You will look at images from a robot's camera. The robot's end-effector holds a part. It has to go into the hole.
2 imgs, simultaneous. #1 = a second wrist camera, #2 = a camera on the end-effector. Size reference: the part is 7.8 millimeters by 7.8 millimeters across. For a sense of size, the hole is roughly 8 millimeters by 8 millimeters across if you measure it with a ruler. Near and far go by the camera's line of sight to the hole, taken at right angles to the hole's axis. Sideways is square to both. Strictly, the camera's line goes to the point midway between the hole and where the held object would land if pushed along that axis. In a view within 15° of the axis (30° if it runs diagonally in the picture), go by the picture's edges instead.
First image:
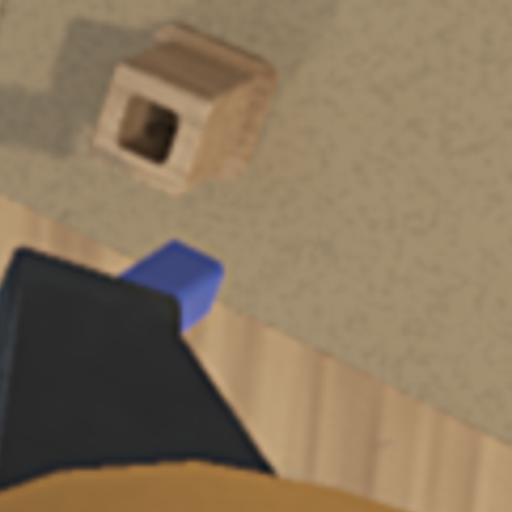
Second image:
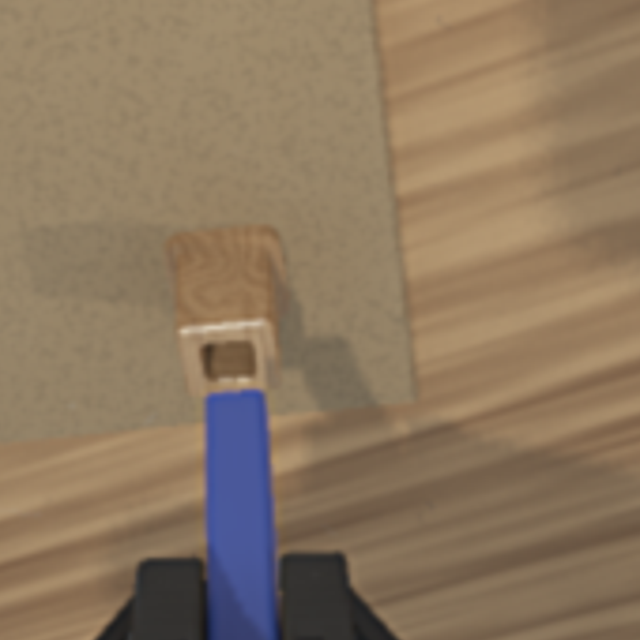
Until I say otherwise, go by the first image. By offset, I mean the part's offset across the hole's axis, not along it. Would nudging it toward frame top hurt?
No
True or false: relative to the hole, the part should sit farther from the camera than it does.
True
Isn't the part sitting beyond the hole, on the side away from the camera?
No
